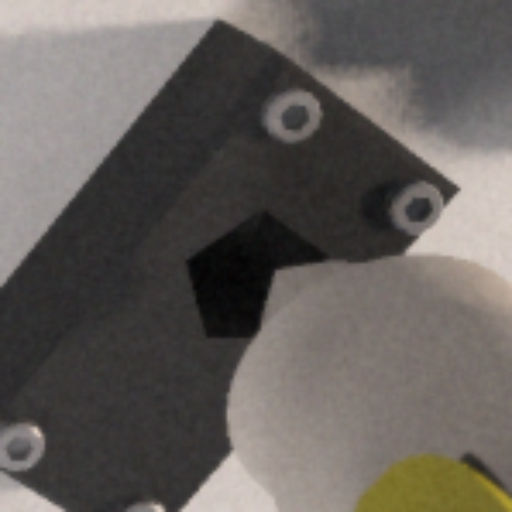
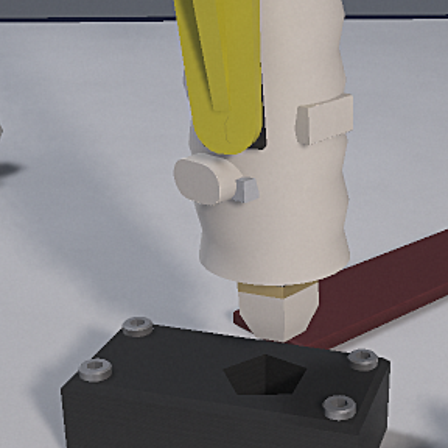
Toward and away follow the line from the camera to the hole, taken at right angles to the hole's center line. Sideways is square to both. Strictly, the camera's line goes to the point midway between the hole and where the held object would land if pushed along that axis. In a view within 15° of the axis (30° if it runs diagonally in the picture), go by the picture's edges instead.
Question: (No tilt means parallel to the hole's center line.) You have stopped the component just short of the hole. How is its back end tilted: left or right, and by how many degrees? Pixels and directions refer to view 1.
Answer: Left, 3°

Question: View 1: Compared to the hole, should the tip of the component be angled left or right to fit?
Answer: Left.

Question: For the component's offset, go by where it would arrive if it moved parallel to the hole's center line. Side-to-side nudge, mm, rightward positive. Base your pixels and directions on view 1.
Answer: -2.7 mm

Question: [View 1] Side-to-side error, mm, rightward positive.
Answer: 2.7 mm

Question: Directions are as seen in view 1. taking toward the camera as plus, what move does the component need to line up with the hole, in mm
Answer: -1.5 mm

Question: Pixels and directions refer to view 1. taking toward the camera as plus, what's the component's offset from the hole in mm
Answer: +1.5 mm

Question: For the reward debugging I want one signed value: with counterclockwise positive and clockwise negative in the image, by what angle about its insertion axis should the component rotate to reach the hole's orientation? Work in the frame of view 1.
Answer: 26°
